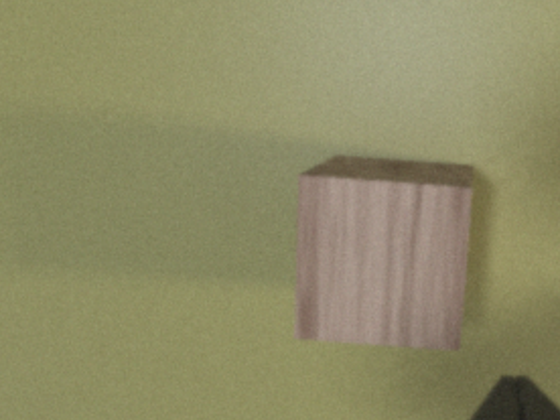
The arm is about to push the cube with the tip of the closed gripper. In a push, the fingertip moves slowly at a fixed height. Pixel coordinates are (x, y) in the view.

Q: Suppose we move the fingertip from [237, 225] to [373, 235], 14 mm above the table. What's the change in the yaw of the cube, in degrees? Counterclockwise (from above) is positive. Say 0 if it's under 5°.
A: 0
